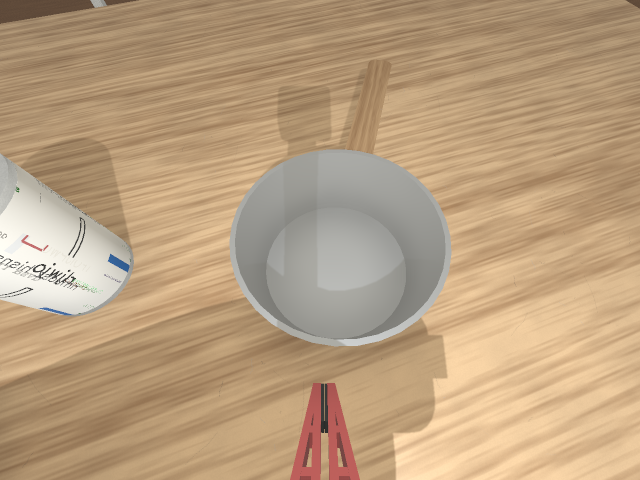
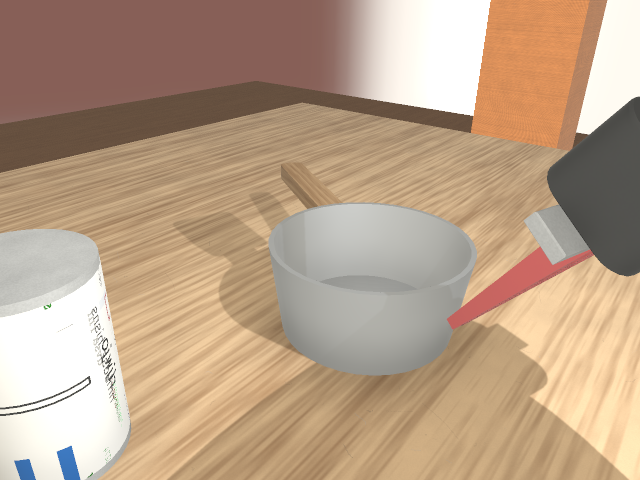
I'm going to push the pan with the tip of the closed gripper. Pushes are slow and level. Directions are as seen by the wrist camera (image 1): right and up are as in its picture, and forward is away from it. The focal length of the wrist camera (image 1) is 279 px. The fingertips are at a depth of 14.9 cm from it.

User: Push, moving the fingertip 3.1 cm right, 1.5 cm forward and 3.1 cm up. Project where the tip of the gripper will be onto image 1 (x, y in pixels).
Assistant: [376, 321]

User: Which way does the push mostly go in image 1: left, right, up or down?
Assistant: up

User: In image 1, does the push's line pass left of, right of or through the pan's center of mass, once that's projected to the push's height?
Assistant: Right of it

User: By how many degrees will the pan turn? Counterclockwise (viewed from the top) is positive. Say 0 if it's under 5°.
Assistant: 10

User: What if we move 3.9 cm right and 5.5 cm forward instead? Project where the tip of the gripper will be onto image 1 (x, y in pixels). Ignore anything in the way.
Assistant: [376, 348]

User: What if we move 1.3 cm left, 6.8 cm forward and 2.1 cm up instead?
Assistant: [305, 314]

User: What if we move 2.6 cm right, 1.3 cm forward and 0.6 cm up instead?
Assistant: [368, 366]

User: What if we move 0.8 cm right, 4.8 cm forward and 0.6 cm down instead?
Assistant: [334, 360]

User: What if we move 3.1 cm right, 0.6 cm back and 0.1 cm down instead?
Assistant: [385, 397]

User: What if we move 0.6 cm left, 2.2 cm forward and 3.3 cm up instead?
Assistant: [313, 315]

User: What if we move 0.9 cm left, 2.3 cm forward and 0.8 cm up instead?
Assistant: [309, 355]

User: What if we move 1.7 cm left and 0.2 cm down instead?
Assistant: [292, 392]
